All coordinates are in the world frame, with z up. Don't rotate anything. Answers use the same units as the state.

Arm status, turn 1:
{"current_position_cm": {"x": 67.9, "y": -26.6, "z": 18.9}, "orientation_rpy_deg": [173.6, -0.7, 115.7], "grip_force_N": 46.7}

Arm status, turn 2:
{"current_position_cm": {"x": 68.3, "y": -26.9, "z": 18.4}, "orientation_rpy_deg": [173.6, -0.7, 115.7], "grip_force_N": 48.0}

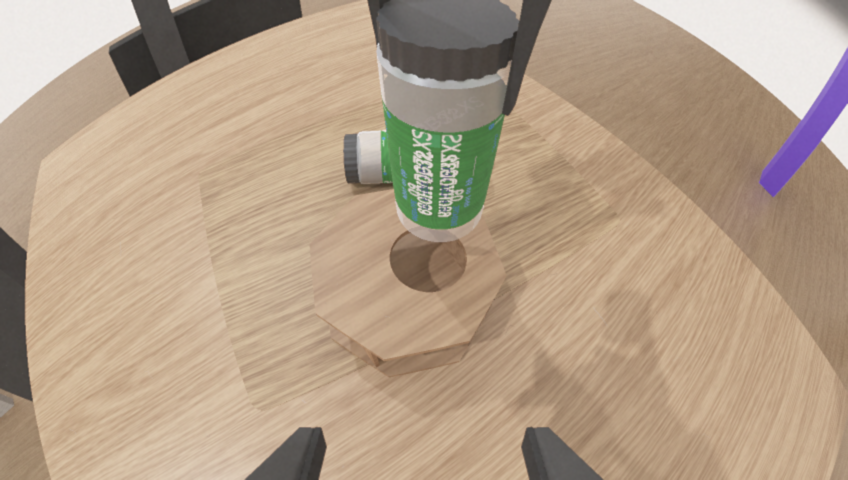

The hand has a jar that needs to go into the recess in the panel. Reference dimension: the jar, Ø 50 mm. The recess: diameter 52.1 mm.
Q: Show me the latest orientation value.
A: [173.6, -0.7, 115.7]
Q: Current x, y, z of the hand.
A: {"x": 68.3, "y": -26.9, "z": 18.4}
